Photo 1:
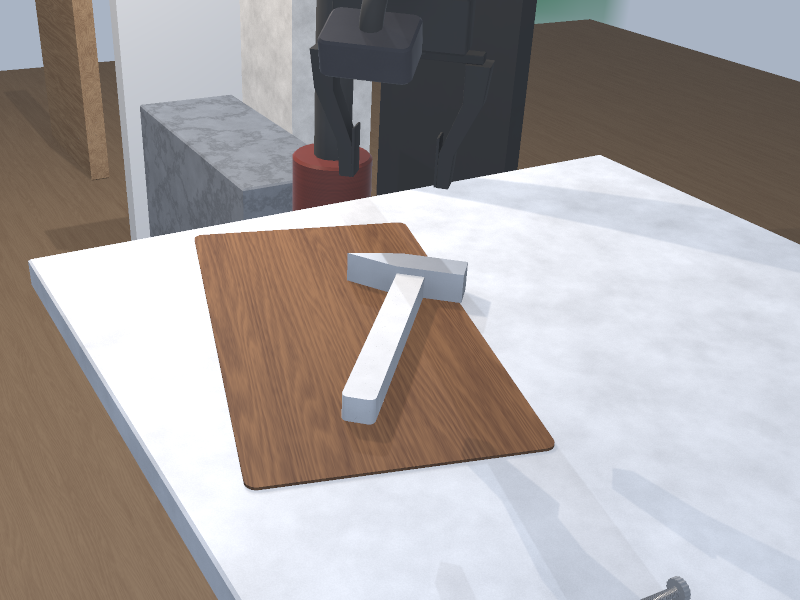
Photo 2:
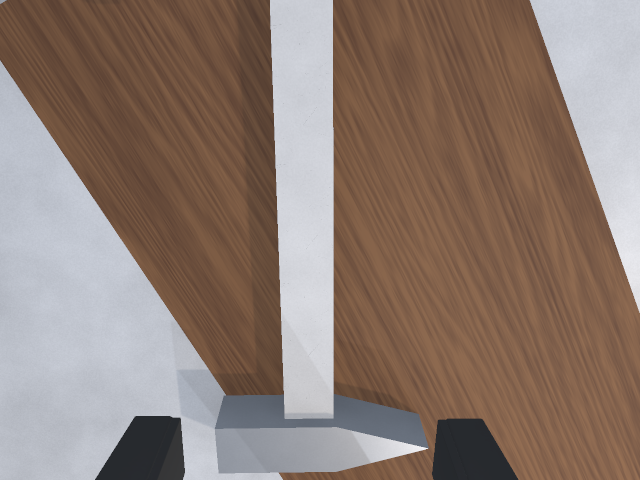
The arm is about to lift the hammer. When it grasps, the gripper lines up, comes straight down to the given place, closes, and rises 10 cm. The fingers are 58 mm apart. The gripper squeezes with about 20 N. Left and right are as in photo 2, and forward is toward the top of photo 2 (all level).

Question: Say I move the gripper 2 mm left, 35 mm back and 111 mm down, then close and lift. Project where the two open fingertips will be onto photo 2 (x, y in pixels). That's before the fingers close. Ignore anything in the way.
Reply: [243, 338] and [371, 339]

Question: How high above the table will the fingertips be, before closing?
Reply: 25 mm

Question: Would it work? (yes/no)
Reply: no

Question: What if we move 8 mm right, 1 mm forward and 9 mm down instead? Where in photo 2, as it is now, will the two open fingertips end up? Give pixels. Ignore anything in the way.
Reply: [224, 414] and [458, 416]

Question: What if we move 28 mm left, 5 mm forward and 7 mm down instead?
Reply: [72, 409] and [314, 411]

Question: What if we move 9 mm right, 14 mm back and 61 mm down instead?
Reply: [254, 358] and [419, 360]

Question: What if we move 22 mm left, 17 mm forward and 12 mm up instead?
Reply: [51, 416] and [344, 419]

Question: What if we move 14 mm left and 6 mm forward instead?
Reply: [118, 425] and [374, 427]

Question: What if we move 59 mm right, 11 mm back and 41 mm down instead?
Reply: [406, 382] and [590, 384]

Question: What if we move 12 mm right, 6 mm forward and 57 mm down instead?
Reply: [258, 310] and [432, 312]
